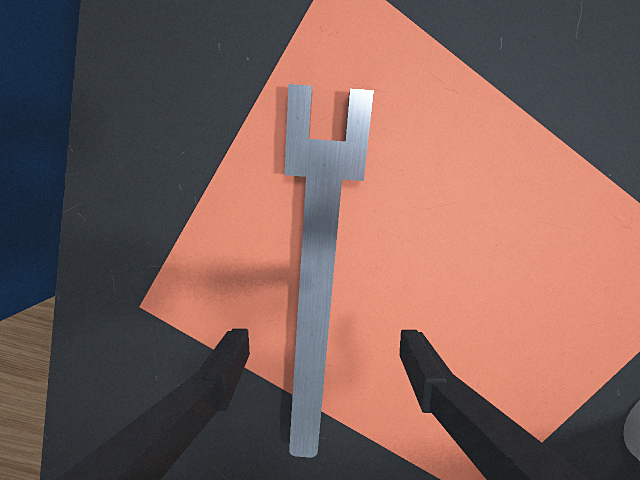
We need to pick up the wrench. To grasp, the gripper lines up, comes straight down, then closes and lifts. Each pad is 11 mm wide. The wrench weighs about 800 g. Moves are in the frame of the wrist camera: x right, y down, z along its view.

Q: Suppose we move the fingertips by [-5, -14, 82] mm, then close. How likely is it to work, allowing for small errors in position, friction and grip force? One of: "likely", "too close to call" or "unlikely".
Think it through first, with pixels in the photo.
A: Open fingertips: [269, 283] and [360, 283]
Their height above the table: 8 mm
Way in: clear.
The fingers overlap it by 5 mm from their tips.
Width at the pads: 23 mm
Once gripped, the pads press on it about 5° from head-on.
Weight: about 800 g
Center of mass: [316, 280], 2 mm horizontally from the middle of where it's gripped
The pads can hold that.
Answer: likely
